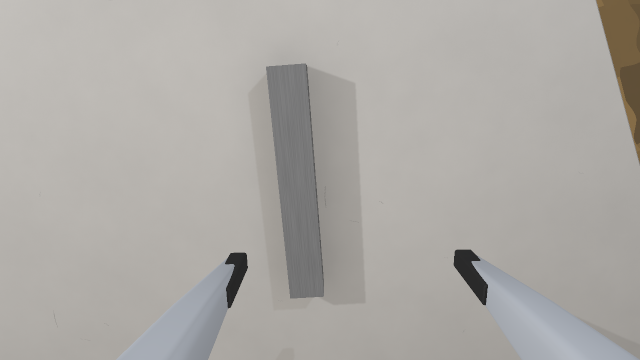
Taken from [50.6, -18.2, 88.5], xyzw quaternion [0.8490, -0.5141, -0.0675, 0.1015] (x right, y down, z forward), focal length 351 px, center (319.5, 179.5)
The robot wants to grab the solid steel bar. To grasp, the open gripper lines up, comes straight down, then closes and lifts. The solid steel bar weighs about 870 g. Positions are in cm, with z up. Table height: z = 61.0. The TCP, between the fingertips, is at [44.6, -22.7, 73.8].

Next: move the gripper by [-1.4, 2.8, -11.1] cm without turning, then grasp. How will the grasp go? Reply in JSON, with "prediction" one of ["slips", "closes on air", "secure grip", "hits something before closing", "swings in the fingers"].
{"prediction": "secure grip"}
